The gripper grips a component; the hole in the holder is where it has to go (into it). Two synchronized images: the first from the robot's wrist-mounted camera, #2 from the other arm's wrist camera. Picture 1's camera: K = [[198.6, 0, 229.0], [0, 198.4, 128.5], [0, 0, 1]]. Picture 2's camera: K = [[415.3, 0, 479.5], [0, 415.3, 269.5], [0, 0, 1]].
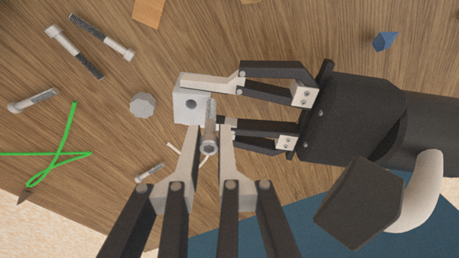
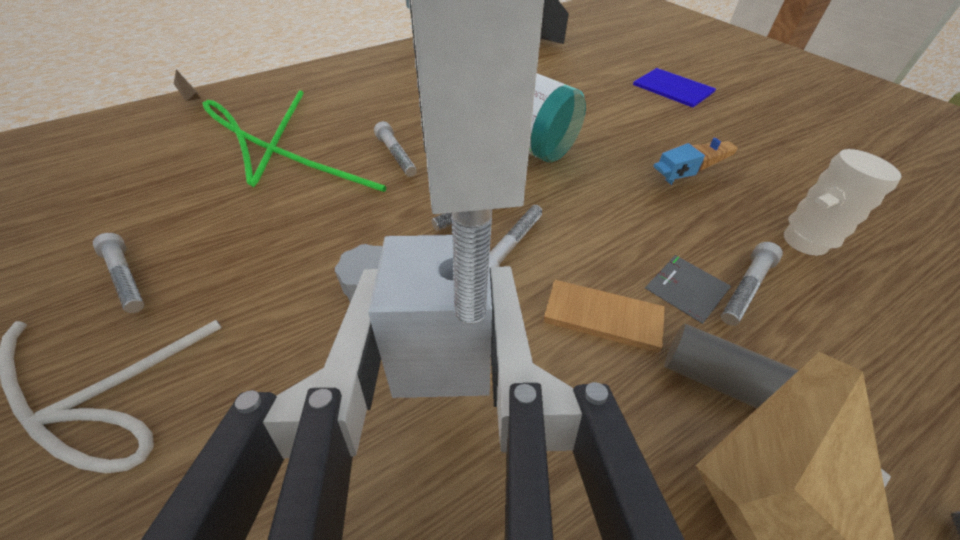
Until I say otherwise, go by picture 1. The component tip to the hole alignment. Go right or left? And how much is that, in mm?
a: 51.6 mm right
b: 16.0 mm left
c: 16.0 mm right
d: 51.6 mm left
b

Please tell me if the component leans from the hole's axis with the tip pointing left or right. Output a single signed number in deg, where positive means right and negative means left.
-0.7

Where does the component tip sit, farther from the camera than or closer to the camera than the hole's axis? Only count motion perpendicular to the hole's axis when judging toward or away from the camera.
closer

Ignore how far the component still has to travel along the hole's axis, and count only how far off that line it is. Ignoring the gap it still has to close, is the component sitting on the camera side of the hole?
Yes

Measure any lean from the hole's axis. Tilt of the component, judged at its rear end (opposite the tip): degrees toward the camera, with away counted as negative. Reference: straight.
1.7°

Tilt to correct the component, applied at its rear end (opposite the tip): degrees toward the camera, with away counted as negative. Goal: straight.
-1.7°
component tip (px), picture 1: (211, 102)
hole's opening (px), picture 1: (191, 104)
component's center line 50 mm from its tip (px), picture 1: (209, 141)
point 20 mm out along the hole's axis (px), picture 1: (187, 118)
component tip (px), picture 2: (470, 311)
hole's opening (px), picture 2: (455, 266)
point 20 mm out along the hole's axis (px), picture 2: (451, 205)
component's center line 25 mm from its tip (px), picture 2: (471, 231)
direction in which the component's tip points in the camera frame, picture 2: [-0.03, 0.72, 0.70]
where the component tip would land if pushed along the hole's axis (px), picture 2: (470, 312)
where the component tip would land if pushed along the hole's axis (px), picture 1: (211, 102)

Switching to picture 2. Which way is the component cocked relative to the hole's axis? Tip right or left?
left

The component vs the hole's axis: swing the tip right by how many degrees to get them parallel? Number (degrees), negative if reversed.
1.6

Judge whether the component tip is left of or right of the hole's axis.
right

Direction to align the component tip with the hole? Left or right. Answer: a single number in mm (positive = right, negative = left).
-3.4
